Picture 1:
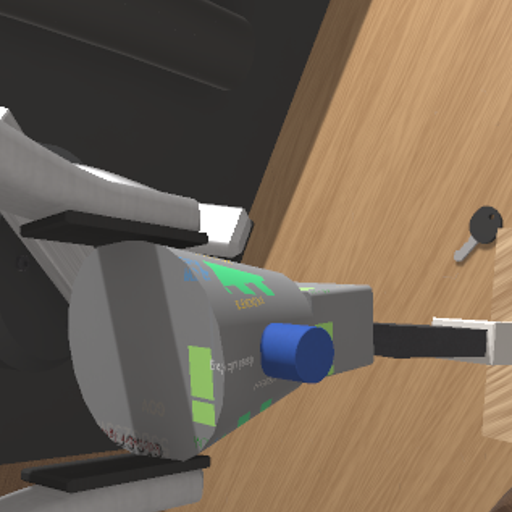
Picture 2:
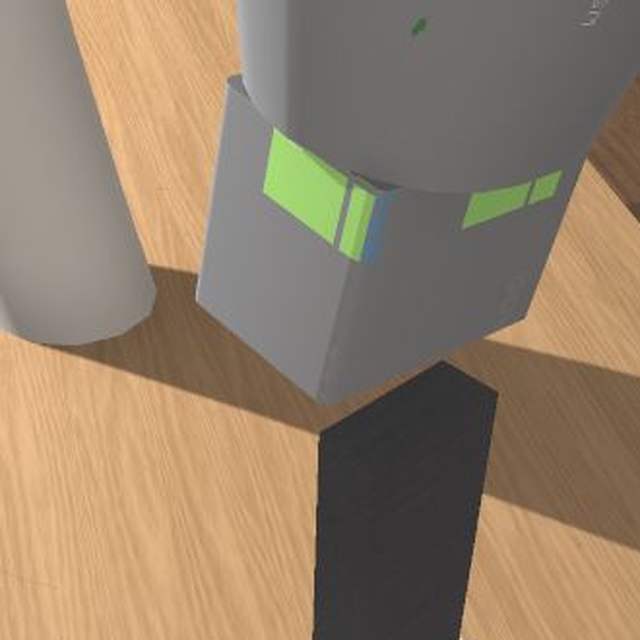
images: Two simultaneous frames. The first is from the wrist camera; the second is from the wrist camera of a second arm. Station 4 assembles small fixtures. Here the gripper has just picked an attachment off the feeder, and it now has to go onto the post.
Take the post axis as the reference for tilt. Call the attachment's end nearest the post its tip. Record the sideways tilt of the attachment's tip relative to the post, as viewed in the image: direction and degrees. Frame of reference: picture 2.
Left, 10°

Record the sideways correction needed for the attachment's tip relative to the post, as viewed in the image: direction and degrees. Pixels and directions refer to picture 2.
Right, 10°

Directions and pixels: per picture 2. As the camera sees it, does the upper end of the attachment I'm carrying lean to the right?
Yes

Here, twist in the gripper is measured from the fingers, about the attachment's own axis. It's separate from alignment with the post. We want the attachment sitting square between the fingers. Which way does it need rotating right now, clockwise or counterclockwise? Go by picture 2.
It needs rotating counterclockwise, by 6°.

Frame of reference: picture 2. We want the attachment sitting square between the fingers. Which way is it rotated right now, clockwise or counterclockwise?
Right now it's rotated clockwise, by 6°.

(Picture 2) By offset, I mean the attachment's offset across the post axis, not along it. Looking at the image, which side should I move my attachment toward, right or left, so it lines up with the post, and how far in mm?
Right, 5.4 mm

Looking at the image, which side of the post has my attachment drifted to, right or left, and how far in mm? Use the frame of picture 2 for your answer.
Left, 5.4 mm
